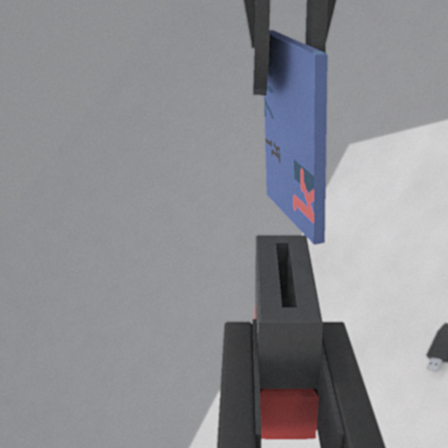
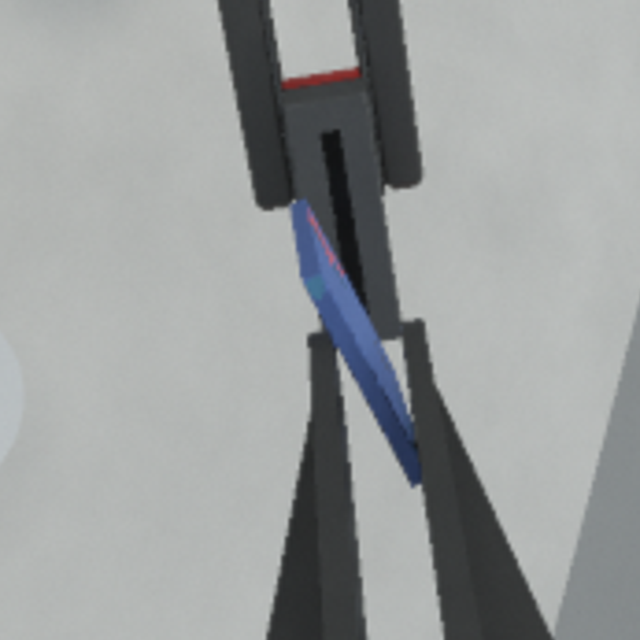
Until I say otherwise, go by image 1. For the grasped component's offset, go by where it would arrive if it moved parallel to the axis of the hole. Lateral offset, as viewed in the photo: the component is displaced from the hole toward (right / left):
Right
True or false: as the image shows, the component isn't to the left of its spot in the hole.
True
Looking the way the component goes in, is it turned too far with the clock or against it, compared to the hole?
Against it
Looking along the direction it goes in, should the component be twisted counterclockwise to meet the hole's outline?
No.
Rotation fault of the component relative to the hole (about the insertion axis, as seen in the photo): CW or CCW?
CCW
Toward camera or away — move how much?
6 mm toward the camera.
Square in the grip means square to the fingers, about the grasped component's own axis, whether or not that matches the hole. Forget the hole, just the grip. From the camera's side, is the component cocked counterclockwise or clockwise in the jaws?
counterclockwise
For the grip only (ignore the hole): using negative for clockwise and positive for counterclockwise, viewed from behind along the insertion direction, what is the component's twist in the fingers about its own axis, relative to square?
19.1°
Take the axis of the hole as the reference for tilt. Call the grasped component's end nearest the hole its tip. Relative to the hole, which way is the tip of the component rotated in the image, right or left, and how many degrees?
Right, 2.2 degrees
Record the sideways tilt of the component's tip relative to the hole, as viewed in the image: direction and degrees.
Right, 2.2°
